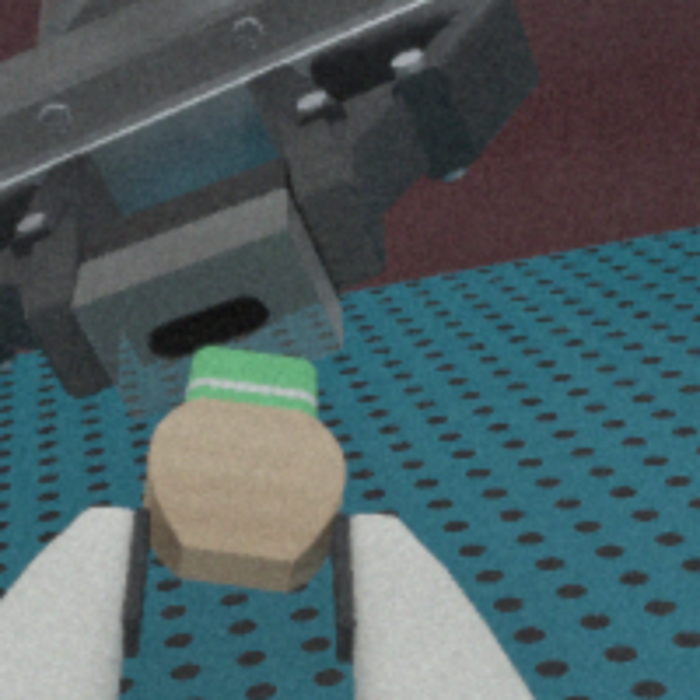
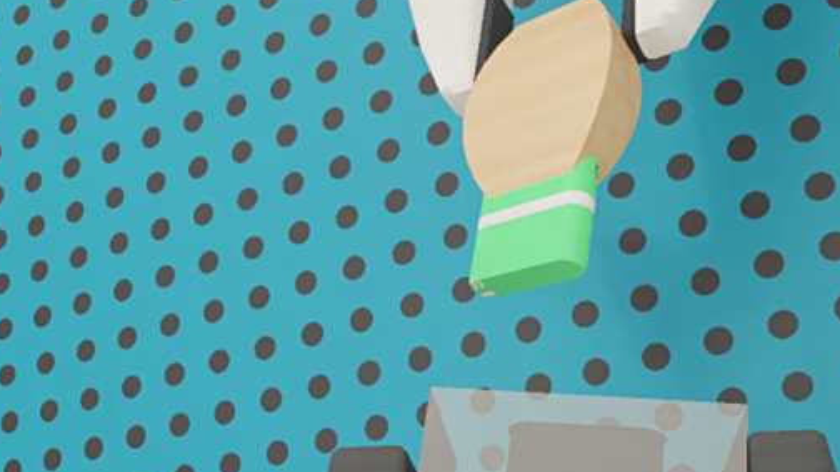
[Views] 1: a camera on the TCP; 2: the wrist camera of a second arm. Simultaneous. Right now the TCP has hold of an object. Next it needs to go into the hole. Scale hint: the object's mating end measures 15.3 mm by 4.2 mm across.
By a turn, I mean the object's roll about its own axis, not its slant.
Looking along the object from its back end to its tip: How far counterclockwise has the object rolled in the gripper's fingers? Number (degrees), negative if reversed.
-6
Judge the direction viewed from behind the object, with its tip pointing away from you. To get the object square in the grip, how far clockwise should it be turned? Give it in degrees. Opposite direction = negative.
-6
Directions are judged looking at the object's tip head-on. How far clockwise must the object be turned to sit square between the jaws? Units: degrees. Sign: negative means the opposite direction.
+6
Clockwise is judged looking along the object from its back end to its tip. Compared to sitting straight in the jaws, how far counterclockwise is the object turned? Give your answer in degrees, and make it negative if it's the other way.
-6
